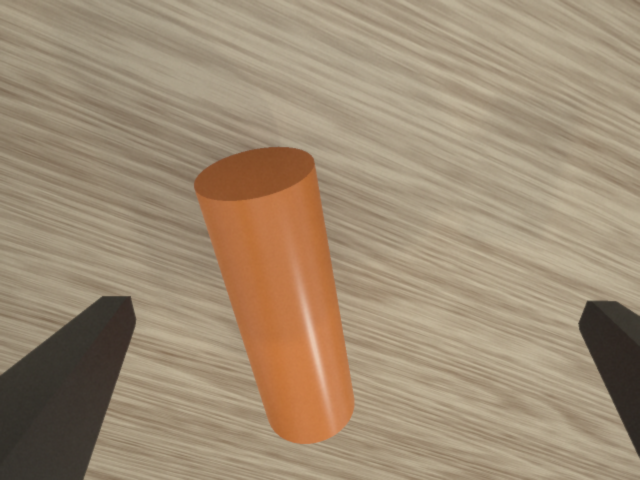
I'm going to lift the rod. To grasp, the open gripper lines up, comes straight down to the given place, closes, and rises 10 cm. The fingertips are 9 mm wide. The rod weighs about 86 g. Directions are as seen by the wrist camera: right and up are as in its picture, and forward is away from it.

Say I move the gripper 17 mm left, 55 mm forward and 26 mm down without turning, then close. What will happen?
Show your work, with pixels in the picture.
Open fingertips: [145, 361] and [447, 364]
Their height above the table: 28 mm
Way in: clear.
The fingers overlap it by 7 mm from their tips.
They meet a corner or a slope.
That's too steep for friction to hold.
Answer: It slips out of the fingers as they lift.
